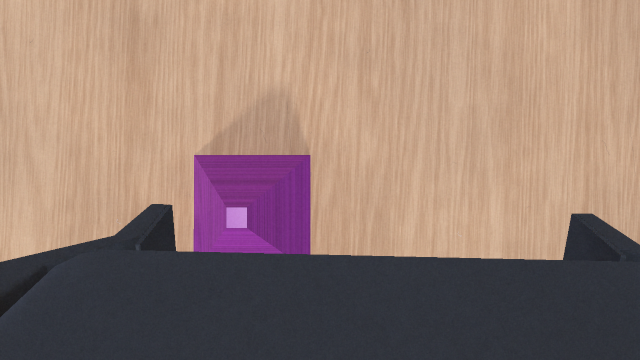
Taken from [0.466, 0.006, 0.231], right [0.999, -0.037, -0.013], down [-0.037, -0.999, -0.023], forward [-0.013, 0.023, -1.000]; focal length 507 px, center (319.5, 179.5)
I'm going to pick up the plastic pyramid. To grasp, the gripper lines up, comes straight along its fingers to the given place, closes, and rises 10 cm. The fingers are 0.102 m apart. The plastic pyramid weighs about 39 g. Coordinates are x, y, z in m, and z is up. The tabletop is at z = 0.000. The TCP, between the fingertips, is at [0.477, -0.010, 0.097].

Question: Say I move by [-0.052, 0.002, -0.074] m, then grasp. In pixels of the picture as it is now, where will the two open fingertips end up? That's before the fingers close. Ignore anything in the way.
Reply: [103, 225] and [351, 230]

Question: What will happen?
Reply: It slips out of the fingers as they lift.
